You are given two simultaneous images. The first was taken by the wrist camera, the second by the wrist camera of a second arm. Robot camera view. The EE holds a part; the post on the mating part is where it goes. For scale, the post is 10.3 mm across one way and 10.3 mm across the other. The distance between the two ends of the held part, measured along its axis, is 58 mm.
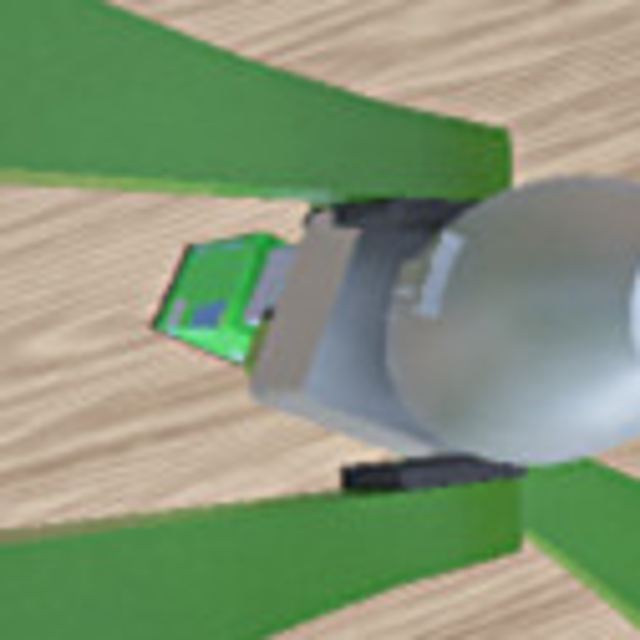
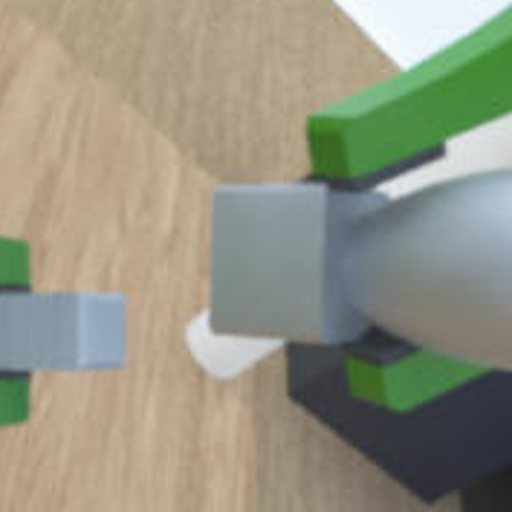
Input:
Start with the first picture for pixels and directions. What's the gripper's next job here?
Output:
Tilt the part's tail end 2 degrees down in the image and 4 degrees closer to the camera, pivoting on its leading end. Turn it 2 degrees clockwise, as seen from its tail end. Shift the part 4.6 mm up in the image and 12.1 mm farther from the camera. Then slide it straight on.
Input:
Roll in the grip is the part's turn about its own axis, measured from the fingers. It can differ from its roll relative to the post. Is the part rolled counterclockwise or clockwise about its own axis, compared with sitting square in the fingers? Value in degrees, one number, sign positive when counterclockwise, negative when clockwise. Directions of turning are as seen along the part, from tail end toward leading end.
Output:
-23
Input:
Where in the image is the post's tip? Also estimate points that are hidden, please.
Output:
[429, 291]
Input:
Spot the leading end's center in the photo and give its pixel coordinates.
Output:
[368, 338]
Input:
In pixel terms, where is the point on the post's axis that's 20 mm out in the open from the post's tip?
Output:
[499, 287]
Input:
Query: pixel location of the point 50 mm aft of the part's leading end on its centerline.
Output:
[629, 310]
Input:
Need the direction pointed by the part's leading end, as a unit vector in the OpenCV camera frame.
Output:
[-0.55, 0.04, 0.84]
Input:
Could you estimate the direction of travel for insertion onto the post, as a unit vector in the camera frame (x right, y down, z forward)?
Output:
[-0.49, 0.00, 0.87]
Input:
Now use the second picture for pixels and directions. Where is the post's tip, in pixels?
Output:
[107, 331]
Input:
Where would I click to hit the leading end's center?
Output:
[248, 261]
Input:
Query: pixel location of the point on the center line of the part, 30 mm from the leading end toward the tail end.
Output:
[472, 267]
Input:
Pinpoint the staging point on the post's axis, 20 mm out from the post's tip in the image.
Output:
[238, 331]
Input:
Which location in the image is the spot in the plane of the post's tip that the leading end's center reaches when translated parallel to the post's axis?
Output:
[145, 266]
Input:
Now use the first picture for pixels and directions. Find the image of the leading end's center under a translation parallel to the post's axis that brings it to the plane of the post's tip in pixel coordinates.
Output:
[319, 338]
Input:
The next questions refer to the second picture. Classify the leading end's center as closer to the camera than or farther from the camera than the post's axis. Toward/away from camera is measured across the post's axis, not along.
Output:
farther
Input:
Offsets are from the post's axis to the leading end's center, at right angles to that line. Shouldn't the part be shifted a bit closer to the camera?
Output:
Yes
